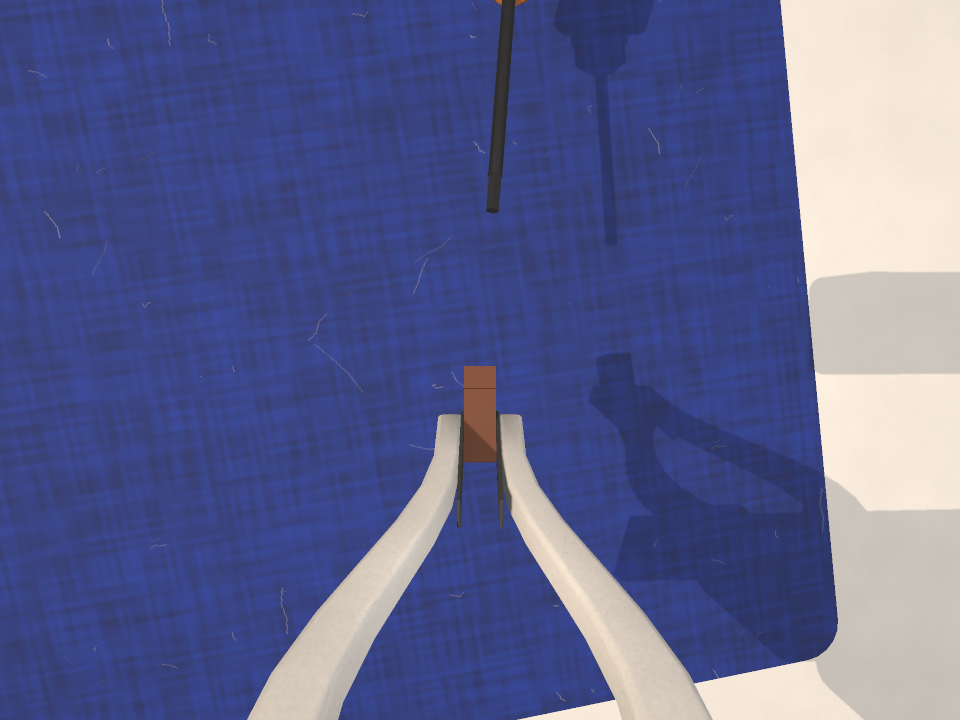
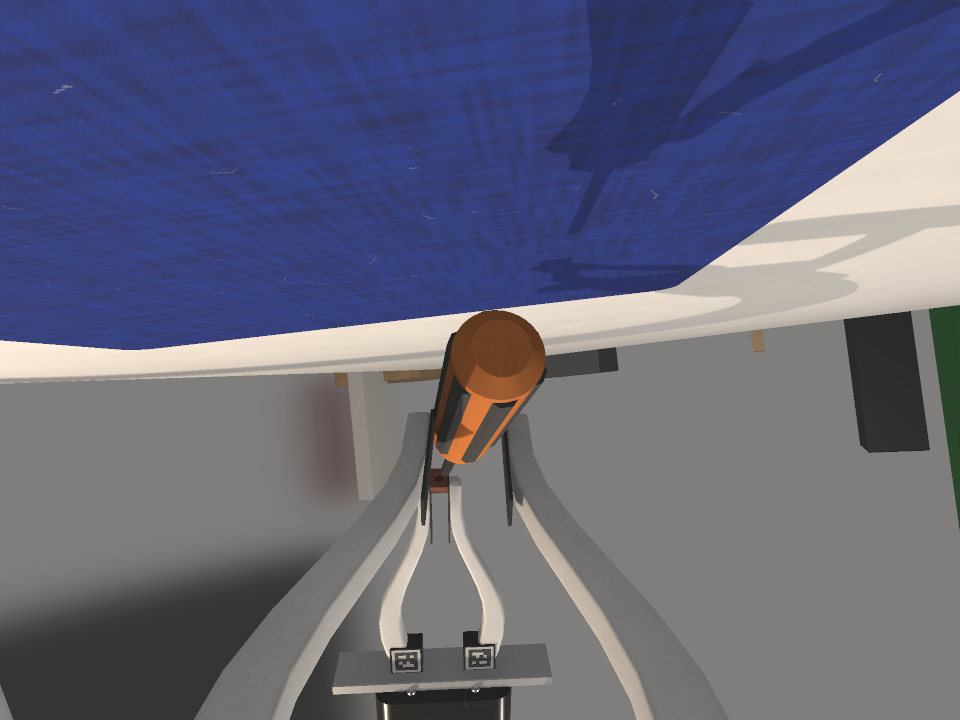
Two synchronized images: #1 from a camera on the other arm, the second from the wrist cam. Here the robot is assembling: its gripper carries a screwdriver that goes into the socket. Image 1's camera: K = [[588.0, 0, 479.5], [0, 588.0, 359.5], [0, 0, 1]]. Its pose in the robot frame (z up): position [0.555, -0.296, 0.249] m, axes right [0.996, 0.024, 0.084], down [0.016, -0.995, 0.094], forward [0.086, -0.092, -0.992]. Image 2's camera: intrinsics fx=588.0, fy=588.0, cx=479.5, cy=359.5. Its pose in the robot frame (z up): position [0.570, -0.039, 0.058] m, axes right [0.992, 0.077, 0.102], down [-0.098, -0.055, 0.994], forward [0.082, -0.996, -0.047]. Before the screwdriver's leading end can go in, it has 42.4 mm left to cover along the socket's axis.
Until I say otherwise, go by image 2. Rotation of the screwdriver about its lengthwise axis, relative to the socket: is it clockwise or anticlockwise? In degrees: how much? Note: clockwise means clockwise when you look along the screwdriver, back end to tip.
Can't tell exactly from this view: probably between 22° clockwise and 6° anticlockwise. A closer look or another angle would help.

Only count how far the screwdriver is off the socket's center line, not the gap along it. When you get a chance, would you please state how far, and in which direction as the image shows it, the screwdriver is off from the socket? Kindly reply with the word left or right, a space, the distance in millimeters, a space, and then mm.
right 3.5 mm

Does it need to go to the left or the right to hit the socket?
left

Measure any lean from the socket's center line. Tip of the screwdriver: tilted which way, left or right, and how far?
4° to the left

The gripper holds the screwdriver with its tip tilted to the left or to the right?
The tip is tilted to the left.

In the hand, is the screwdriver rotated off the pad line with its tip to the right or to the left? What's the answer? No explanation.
left

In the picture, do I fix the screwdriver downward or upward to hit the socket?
Fix it upward in the picture.

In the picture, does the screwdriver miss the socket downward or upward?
It misses downward in the picture.
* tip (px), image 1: (492, 210)
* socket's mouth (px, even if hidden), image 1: (480, 368)
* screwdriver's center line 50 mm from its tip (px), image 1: (505, 45)
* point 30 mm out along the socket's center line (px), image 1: (480, 259)
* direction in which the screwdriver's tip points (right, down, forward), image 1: [-0.08, 0.98, -0.18]
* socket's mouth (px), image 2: (438, 477)
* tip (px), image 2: (445, 471)
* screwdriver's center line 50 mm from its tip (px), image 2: (455, 448)
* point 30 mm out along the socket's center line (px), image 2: (437, 468)
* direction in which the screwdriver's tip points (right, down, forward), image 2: [-0.12, 0.32, 0.94]
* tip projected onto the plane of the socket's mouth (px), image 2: (446, 485)
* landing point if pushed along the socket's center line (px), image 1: (493, 366)
